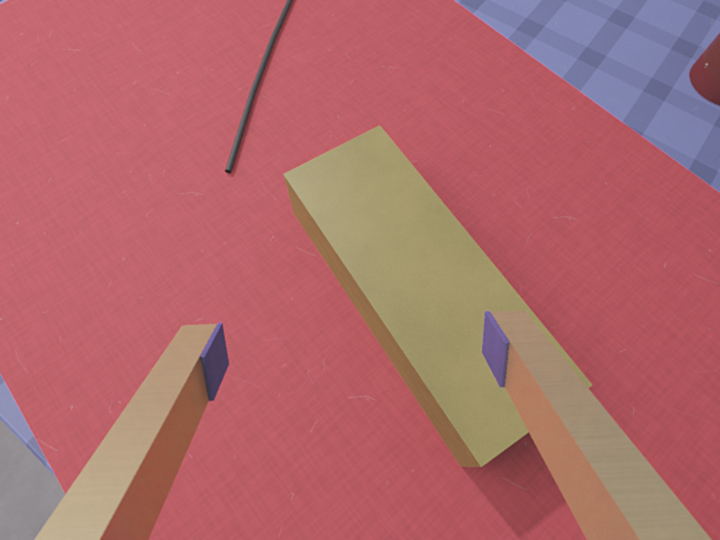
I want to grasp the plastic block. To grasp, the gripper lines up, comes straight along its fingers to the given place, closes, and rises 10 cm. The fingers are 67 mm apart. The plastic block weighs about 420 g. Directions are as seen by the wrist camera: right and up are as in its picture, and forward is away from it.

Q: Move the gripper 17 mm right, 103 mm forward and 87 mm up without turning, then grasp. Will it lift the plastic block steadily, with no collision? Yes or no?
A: No

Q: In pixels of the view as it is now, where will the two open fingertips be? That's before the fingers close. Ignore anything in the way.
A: [323, 130] and [460, 125]

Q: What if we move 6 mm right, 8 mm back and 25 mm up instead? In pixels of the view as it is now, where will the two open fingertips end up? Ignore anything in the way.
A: [240, 243] and [516, 232]

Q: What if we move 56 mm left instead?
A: [10, 343] and [269, 331]
